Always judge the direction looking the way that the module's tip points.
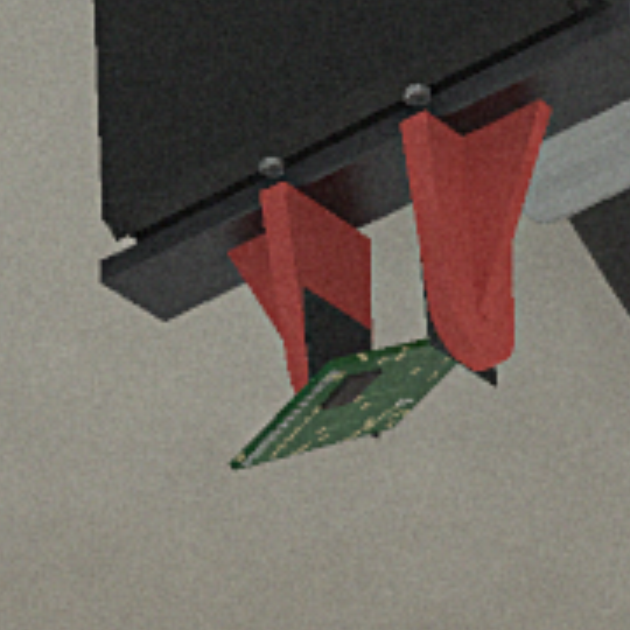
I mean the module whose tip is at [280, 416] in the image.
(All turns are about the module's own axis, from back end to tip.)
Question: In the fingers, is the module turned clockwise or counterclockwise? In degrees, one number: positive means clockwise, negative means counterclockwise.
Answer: +19
